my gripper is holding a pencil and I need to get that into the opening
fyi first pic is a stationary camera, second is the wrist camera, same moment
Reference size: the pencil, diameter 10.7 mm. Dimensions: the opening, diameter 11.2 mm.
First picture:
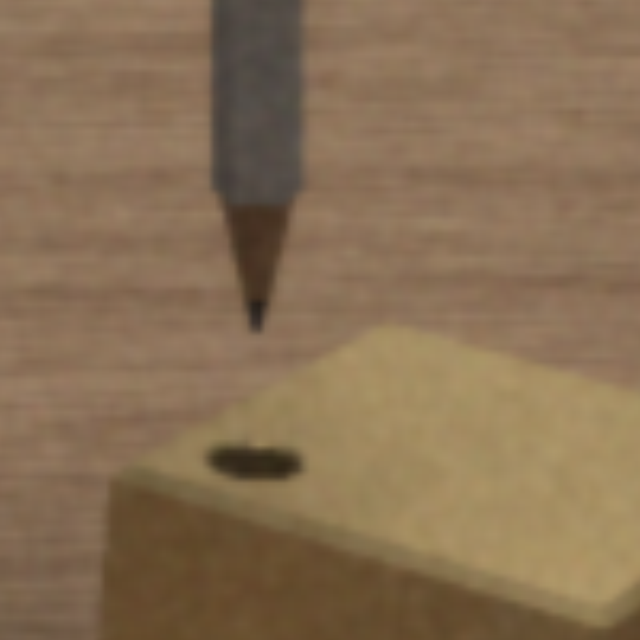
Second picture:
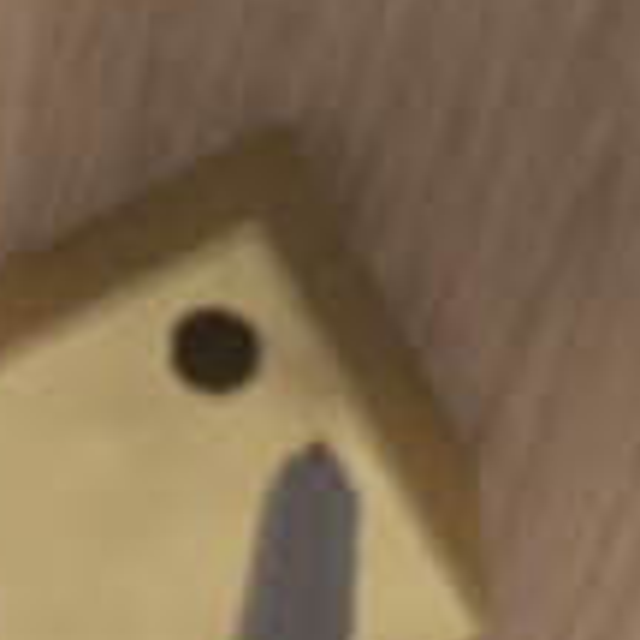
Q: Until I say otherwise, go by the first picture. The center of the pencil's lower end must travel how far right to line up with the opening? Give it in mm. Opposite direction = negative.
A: 1.0

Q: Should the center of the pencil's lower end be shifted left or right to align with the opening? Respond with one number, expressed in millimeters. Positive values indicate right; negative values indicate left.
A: 1.0

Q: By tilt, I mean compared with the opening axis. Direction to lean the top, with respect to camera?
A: Away from the camera.

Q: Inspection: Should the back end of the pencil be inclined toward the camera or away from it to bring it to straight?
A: The back end should be inclined 2° away from the camera.

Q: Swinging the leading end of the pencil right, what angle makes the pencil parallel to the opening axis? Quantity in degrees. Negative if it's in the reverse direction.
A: -4

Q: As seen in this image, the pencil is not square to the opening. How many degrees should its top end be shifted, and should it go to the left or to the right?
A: 4 degrees, to the right

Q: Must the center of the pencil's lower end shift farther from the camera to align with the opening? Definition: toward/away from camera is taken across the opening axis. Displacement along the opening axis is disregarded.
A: No

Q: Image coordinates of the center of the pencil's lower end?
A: (256, 331)

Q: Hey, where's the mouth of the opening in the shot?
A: (255, 460)

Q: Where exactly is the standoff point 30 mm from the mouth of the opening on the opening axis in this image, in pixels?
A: (274, 217)

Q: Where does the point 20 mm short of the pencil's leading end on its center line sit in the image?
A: (257, 173)

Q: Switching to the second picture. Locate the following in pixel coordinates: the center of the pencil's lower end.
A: (319, 440)

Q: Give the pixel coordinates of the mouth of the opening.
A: (215, 352)

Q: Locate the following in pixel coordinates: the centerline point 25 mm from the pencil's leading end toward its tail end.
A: (309, 519)

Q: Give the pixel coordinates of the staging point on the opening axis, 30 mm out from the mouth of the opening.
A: (187, 453)

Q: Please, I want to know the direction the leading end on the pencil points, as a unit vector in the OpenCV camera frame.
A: [-0.02, -0.33, 0.94]

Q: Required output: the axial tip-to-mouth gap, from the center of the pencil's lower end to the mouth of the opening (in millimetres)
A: 10.3

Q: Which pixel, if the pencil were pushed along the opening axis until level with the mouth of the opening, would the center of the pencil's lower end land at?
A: (323, 407)

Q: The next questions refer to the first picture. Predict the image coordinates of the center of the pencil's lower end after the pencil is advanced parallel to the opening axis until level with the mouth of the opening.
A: (250, 412)

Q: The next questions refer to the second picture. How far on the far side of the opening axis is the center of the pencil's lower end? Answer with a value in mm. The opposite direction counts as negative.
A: 4.2

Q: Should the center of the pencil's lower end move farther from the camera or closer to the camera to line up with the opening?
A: Closer
